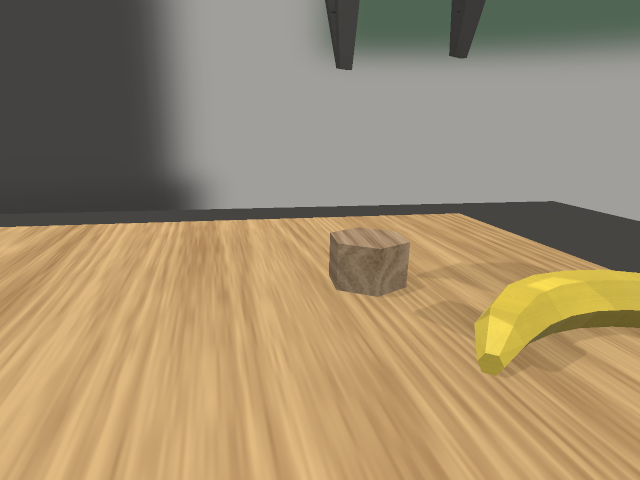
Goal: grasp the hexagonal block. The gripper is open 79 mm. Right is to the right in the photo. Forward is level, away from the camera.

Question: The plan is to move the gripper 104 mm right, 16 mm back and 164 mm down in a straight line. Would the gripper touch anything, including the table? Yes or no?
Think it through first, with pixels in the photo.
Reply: Path of the gripper's tip: (394, 63) to (539, 334)
Height above the table: 145 mm to -19 mm
After 138 mm, a finger hits the banana at (577, 278).
Answer: Yes
